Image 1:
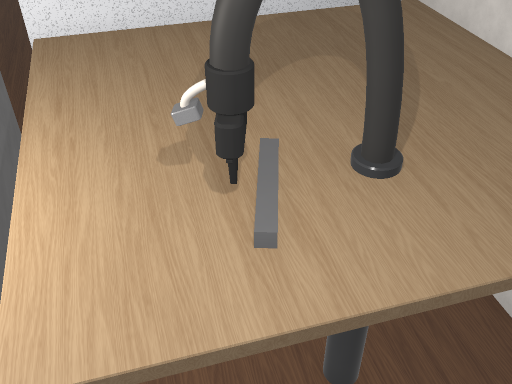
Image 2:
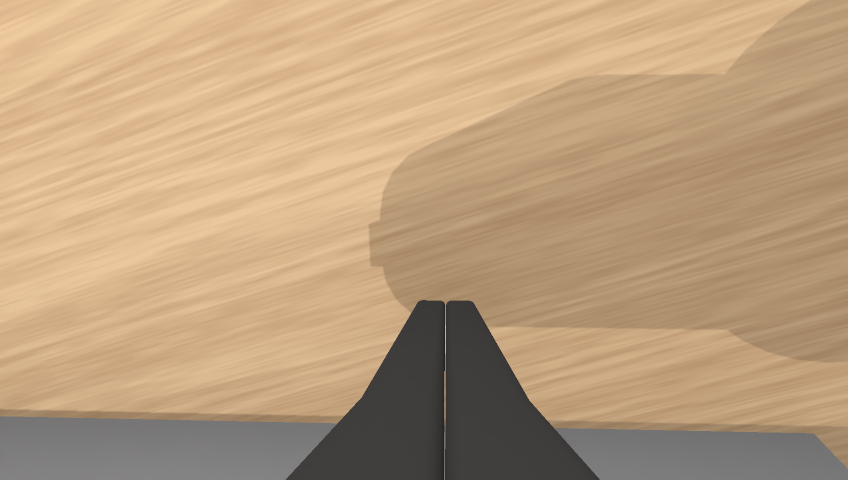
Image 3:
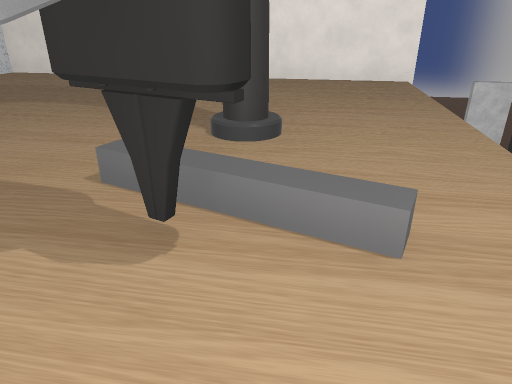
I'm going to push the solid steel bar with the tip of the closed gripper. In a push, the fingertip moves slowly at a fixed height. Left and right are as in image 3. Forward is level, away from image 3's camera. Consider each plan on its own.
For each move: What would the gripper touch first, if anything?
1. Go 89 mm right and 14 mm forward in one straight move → The solid steel bar
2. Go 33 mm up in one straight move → Nothing
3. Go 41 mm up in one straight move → Nothing
